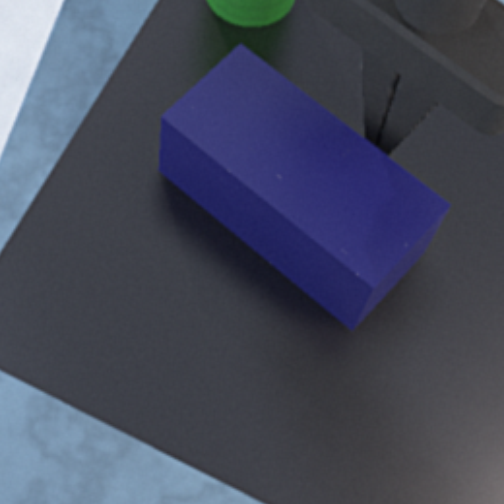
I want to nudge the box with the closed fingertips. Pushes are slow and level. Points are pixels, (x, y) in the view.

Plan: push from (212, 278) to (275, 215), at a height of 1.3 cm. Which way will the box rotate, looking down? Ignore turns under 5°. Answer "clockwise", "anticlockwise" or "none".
none
